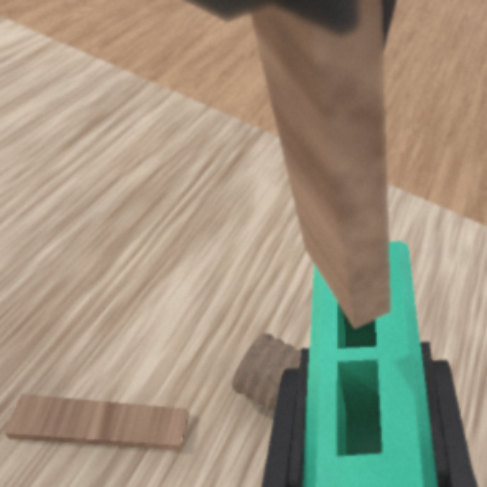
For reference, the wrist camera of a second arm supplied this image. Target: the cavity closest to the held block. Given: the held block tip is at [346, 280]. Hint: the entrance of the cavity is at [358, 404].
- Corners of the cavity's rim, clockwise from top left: [337, 361], [377, 359], [382, 453], [336, 456]
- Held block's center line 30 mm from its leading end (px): [317, 79]
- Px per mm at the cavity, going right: 5.8
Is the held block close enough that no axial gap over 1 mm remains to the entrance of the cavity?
No
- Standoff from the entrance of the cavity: 23.9 mm
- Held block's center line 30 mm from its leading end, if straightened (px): [320, 70]
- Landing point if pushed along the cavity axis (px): [357, 369]
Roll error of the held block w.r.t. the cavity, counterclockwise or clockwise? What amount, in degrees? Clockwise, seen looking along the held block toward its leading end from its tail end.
Counterclockwise, 26 deg
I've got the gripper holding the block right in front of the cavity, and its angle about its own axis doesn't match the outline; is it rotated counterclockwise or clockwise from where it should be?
It's rotated 26° counterclockwise from where it should be.
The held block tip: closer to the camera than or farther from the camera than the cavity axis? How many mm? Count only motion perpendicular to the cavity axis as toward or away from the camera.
Farther, 7.1 mm
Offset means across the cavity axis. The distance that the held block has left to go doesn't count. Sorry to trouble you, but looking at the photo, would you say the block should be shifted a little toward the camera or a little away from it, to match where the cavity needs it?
toward
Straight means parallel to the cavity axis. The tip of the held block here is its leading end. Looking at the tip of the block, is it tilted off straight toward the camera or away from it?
Away
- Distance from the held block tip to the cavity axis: 7.1 mm
